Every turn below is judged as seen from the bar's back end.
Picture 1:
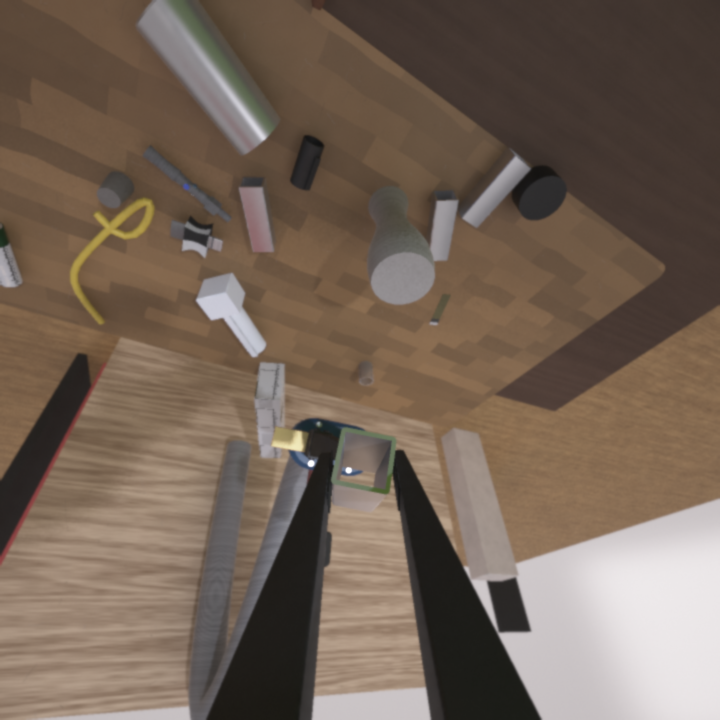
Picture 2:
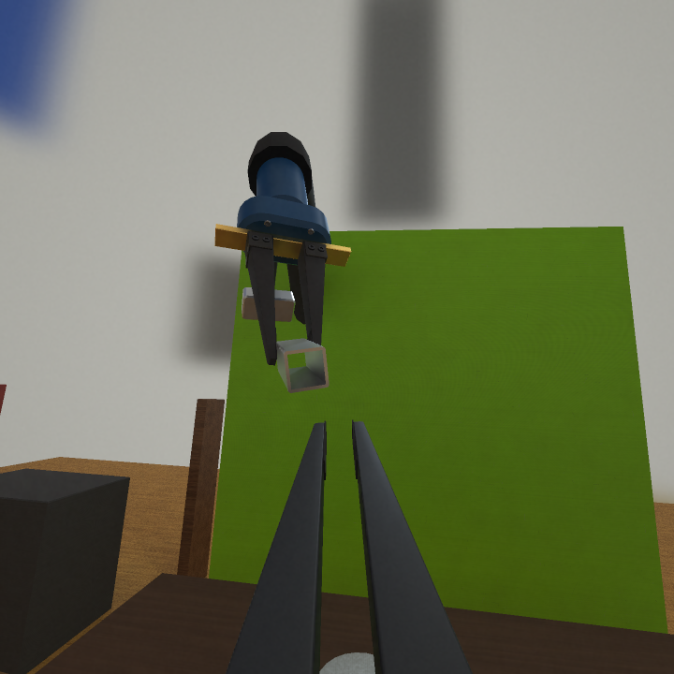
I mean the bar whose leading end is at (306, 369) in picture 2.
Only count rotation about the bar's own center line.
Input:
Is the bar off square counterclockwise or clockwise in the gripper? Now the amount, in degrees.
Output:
Clockwise, 12°
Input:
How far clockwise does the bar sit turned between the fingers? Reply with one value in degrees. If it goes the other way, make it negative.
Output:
12
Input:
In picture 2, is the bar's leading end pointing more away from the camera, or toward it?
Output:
Toward
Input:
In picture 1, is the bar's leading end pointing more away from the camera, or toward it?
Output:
Away
